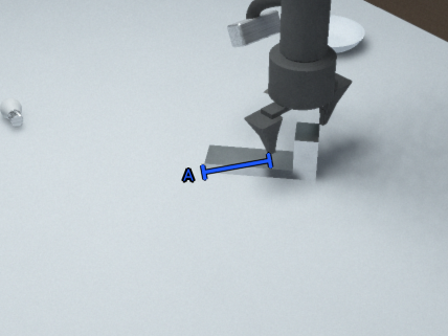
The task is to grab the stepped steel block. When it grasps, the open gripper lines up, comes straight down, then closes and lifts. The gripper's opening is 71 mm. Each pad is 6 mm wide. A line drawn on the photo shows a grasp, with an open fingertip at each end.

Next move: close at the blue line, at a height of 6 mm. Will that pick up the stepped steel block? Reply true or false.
false
